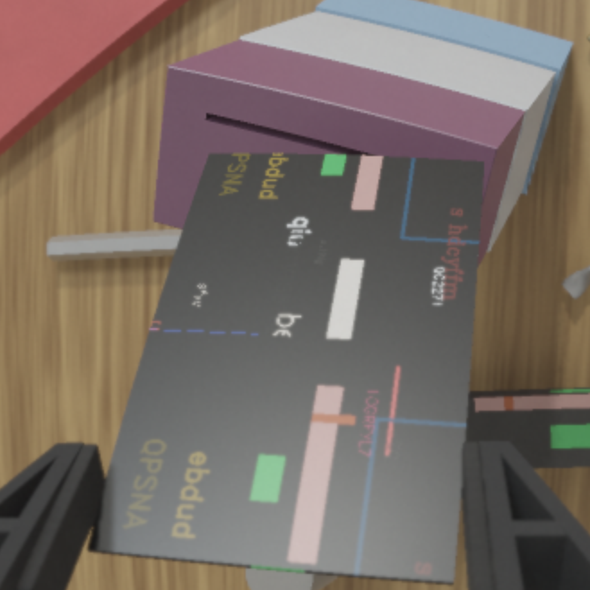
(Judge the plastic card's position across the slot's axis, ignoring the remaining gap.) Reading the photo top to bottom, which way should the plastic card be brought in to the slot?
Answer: Toward the bottom

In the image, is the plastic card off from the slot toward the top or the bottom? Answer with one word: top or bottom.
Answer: top

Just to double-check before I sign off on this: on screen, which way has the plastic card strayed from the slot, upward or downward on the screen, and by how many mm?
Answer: Upward, 1.8 mm

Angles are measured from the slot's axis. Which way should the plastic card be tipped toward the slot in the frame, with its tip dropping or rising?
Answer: dropping

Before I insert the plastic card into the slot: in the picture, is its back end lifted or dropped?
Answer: Dropped

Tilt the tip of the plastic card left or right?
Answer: Right

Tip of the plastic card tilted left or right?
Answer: Left

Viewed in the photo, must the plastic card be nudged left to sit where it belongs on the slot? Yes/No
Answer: Yes

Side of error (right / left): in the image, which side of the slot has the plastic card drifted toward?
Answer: Right

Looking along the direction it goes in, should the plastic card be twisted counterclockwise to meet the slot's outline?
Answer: No.
